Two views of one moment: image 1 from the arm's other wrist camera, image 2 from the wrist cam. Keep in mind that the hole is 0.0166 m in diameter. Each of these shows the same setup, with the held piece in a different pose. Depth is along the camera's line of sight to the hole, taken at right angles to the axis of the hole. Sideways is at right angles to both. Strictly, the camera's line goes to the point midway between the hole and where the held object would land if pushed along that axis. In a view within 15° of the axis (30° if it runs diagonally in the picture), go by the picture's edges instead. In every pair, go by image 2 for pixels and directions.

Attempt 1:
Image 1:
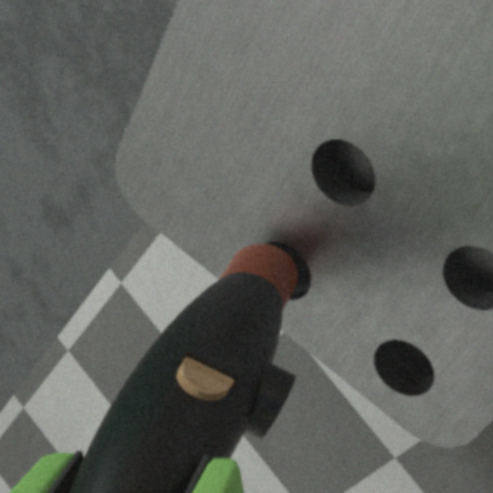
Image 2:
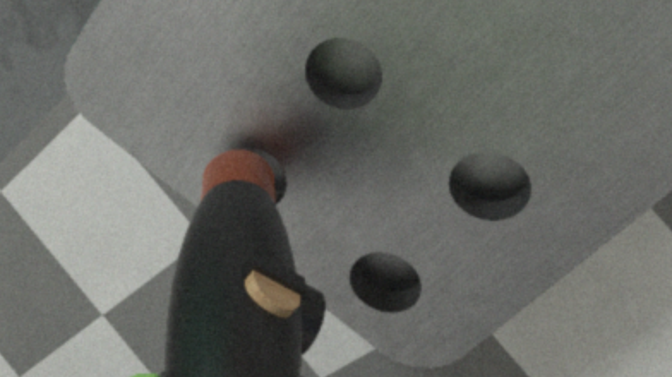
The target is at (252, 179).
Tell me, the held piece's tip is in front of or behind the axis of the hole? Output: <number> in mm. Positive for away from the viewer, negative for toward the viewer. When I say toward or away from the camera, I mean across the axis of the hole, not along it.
-1
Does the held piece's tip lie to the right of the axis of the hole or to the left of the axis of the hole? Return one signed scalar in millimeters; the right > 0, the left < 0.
-3

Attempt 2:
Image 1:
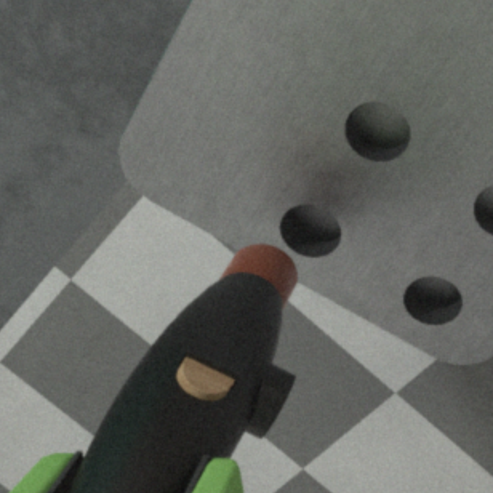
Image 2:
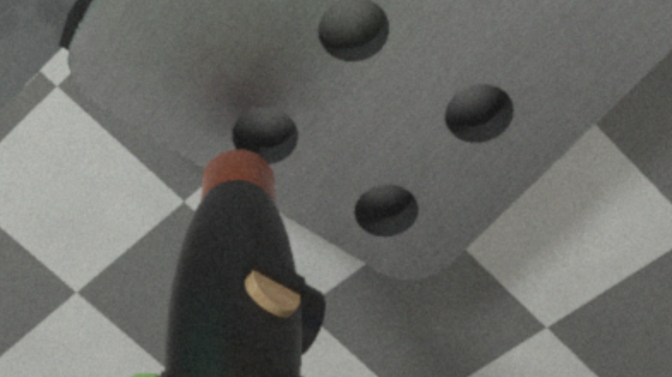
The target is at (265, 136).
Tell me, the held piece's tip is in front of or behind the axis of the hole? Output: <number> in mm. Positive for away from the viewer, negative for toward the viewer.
1
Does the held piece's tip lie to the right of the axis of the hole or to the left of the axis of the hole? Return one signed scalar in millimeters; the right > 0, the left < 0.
-6

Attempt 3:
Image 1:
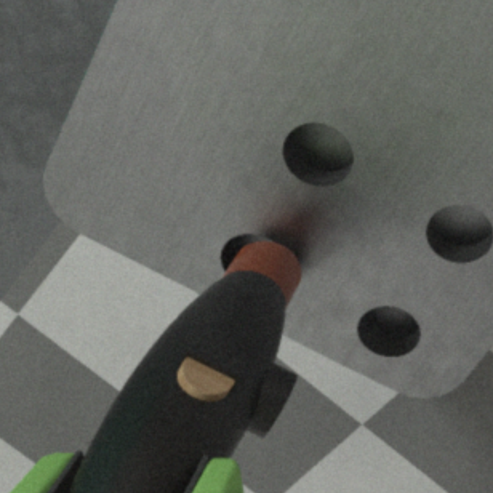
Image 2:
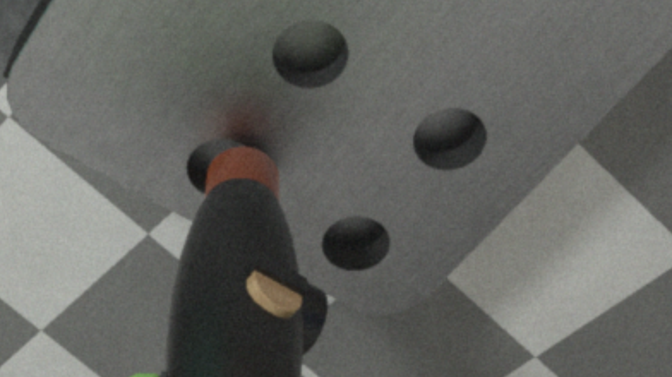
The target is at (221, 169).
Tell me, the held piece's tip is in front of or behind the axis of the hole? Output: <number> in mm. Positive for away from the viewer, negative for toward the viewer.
-1
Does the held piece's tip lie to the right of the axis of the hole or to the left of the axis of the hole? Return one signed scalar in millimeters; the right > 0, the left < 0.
5

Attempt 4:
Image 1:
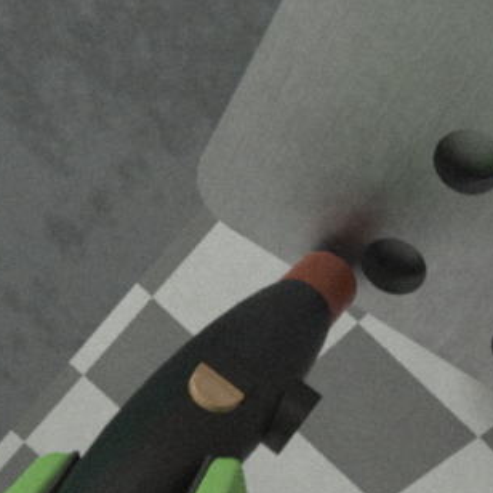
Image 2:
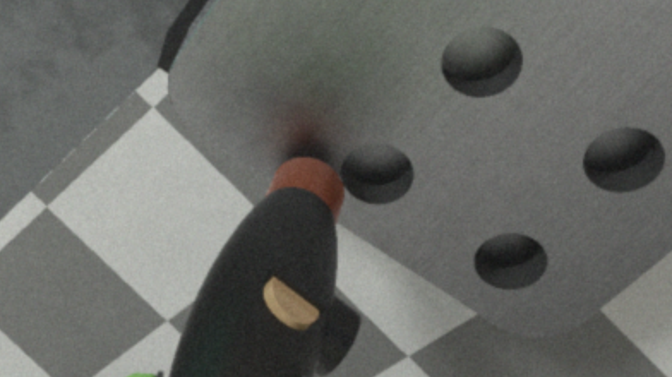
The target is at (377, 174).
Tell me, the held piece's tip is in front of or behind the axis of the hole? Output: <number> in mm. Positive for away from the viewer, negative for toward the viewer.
1
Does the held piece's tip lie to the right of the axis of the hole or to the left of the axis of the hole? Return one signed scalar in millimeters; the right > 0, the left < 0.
-15

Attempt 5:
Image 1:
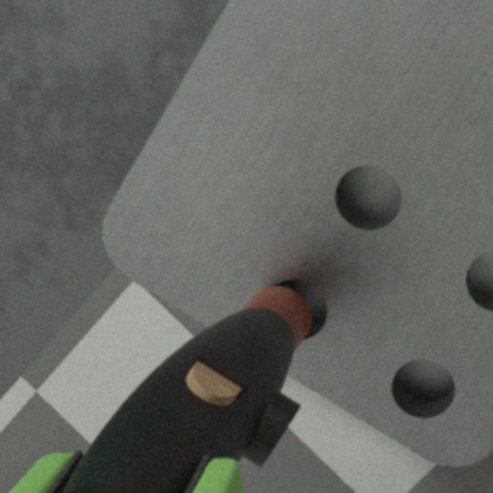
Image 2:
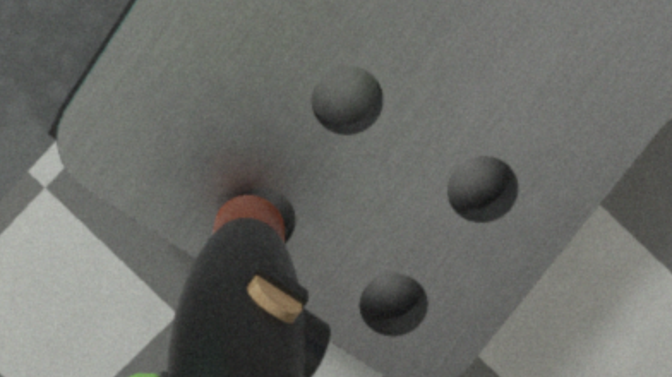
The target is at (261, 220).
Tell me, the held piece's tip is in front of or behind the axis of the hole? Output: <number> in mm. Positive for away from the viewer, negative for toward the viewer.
0
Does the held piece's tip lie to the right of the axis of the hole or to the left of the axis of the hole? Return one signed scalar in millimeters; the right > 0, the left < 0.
-3
